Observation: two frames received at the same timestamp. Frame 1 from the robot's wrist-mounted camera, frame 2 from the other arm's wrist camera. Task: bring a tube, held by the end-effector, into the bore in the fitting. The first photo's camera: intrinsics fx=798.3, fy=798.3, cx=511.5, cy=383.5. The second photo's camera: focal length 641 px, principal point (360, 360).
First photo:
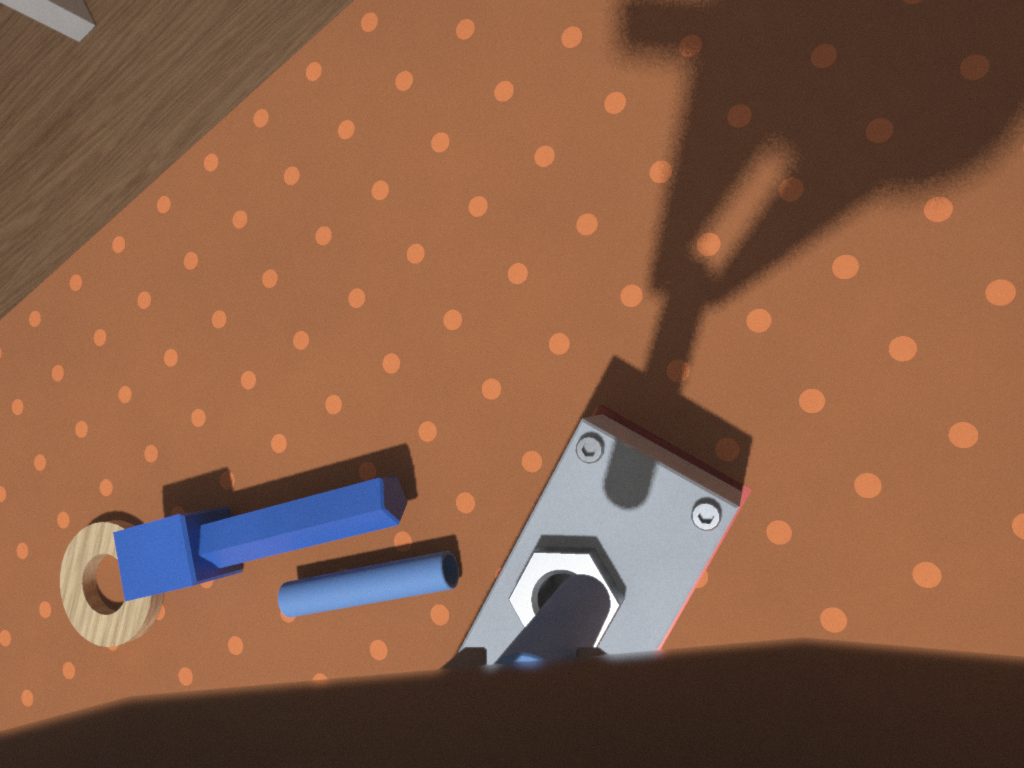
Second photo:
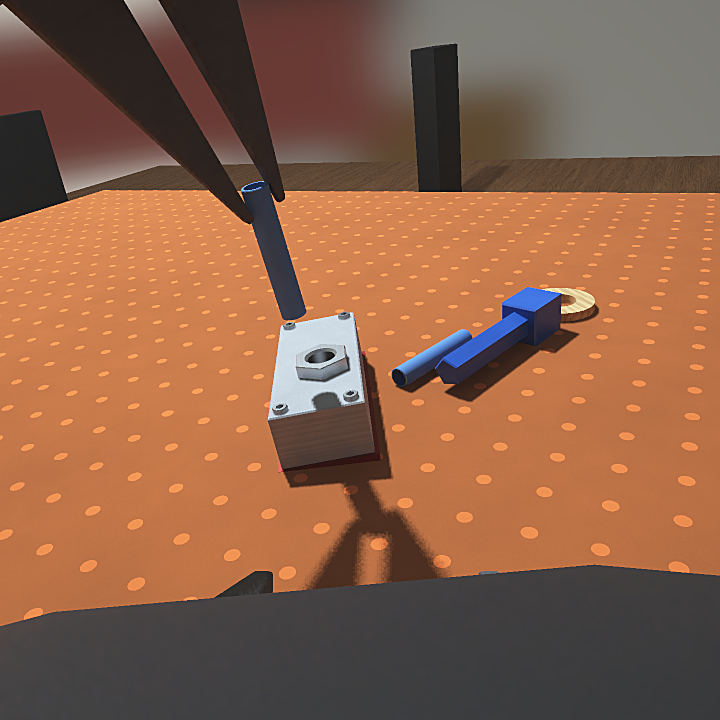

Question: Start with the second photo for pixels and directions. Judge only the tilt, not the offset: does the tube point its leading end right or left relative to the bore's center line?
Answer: Right

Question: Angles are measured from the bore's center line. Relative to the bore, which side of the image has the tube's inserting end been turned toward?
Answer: Right

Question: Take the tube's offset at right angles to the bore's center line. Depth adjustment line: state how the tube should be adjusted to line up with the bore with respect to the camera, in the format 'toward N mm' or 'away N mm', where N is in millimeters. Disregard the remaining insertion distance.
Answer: away 12 mm

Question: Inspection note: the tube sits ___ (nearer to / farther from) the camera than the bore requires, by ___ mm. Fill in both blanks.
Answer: Nearer to, 12 mm

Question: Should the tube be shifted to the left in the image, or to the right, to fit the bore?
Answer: It should be shifted to the right.

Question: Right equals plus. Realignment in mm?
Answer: 7 mm

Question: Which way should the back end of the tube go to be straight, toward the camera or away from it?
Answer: Away from the camera, by 5°.
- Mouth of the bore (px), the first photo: (562, 602)
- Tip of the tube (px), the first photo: (583, 602)
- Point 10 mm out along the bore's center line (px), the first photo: (552, 614)
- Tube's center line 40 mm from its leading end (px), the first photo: (547, 657)
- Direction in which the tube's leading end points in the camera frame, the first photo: [0.22, 0.05, 0.97]
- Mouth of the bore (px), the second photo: (320, 355)
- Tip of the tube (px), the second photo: (294, 314)
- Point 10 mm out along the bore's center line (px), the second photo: (316, 337)
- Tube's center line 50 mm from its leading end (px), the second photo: (260, 206)
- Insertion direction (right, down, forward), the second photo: [0.18, 0.88, 0.45]
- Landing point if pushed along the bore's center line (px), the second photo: (308, 370)
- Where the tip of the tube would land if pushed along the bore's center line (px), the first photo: (609, 570)

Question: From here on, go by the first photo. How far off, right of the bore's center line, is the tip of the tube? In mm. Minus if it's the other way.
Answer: 11

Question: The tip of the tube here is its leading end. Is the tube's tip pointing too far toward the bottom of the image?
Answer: Yes

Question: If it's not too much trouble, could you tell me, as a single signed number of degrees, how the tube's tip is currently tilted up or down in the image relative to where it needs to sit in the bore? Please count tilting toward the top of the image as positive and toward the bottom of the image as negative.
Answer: -3°
